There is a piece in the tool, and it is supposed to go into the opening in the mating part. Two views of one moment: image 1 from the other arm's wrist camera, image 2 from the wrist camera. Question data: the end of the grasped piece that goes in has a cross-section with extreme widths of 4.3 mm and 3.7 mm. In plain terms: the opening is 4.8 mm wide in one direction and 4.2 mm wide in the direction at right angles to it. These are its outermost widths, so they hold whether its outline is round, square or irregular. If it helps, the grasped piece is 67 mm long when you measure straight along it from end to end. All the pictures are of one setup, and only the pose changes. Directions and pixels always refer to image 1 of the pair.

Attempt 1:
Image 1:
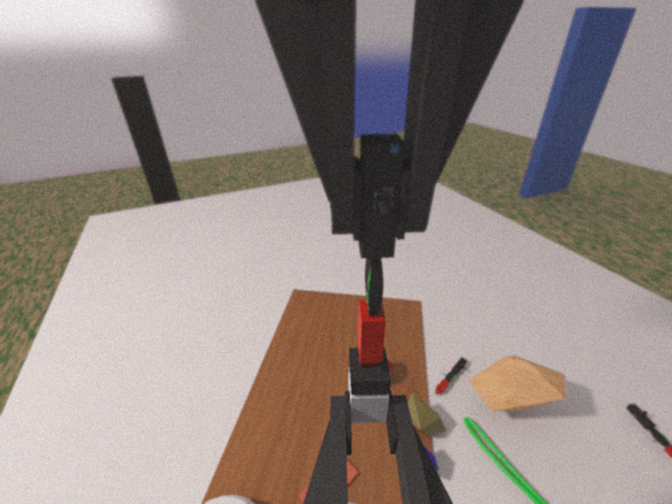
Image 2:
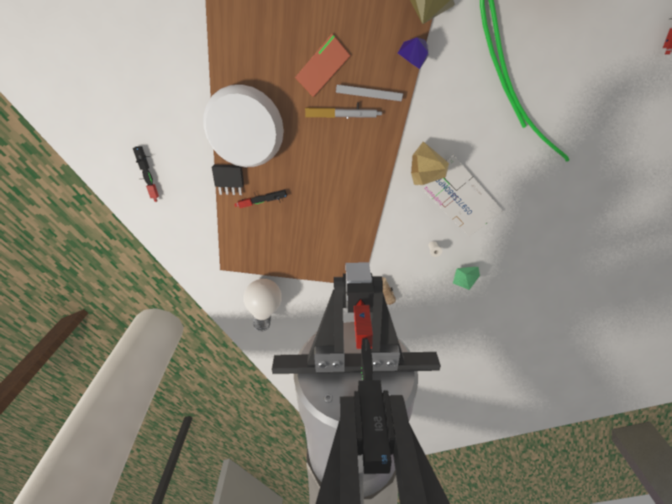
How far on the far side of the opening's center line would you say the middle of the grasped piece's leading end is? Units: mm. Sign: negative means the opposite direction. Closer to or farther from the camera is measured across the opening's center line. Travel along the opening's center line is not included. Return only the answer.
-0.1

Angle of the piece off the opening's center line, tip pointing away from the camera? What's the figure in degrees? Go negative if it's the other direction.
0.1

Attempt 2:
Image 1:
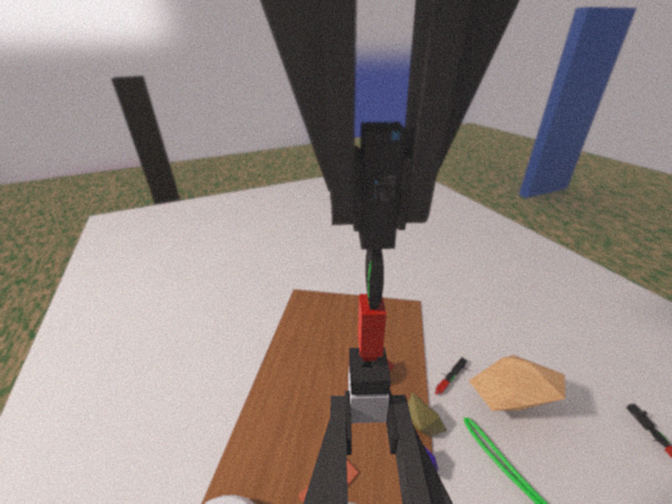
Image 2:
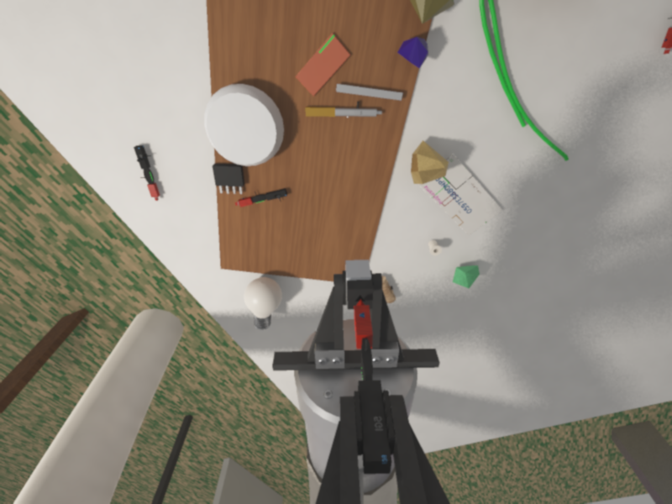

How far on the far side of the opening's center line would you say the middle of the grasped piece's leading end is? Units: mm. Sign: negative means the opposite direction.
0.0

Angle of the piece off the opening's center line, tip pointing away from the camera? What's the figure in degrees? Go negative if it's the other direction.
0.0

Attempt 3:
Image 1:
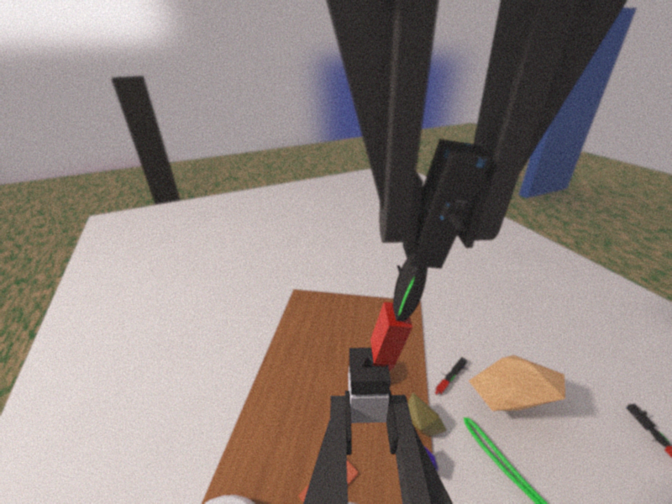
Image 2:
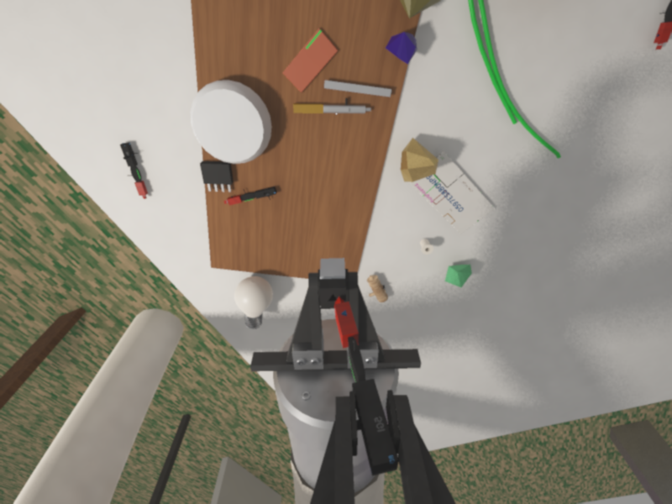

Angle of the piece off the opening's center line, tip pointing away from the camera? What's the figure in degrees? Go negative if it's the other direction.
2.0

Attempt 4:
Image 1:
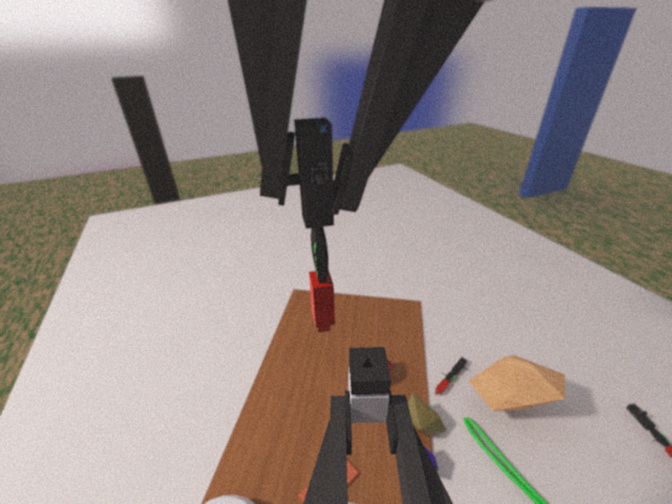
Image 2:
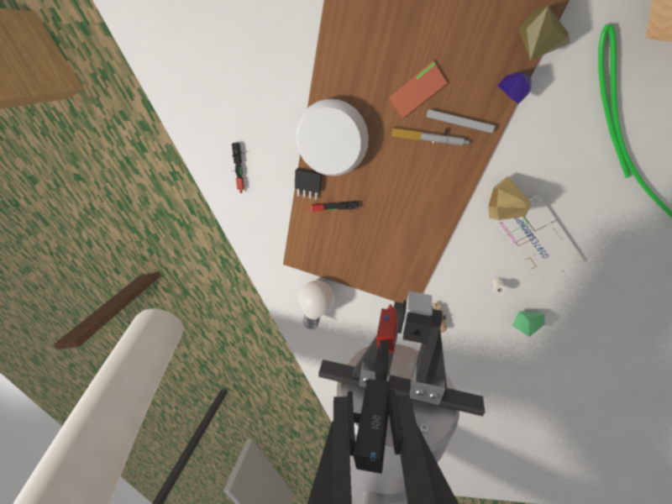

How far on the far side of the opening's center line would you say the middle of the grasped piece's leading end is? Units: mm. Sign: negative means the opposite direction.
13.2

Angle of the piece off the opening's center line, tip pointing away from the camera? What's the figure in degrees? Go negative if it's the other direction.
0.0

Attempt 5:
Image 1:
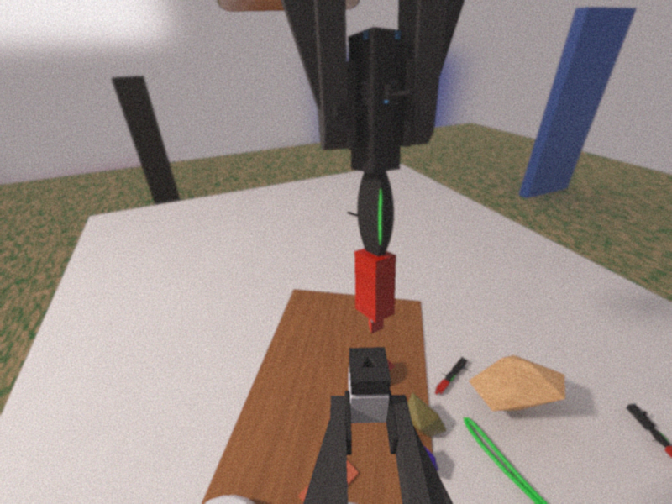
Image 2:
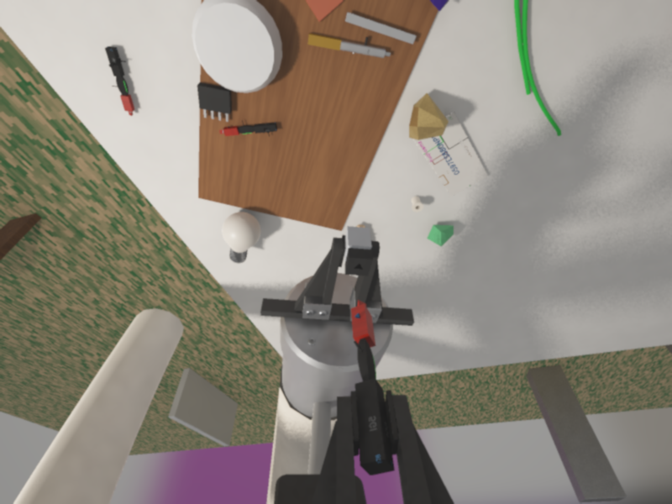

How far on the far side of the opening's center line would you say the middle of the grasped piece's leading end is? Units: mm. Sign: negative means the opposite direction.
-3.4

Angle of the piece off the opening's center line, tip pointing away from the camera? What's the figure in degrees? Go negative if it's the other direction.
-11.2
